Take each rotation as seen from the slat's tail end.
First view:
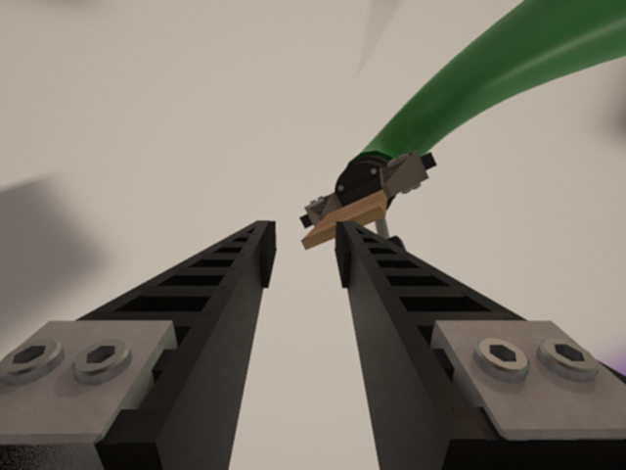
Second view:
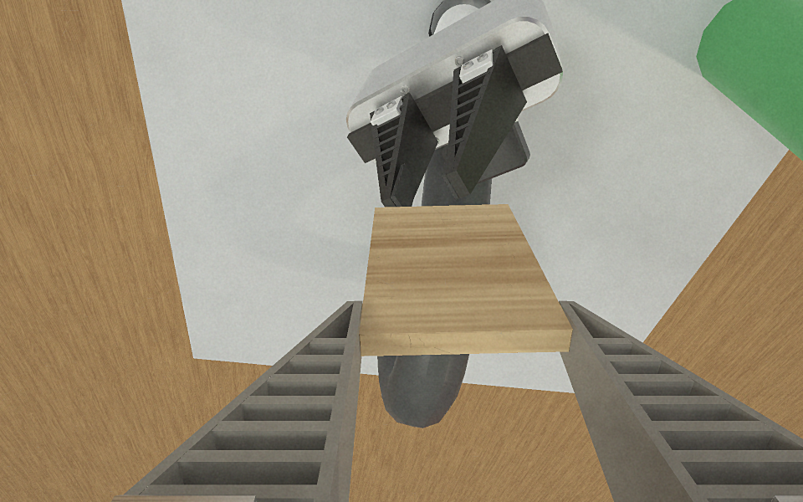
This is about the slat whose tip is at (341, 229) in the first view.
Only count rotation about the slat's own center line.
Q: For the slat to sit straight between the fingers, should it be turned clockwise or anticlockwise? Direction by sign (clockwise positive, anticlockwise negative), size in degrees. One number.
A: 2
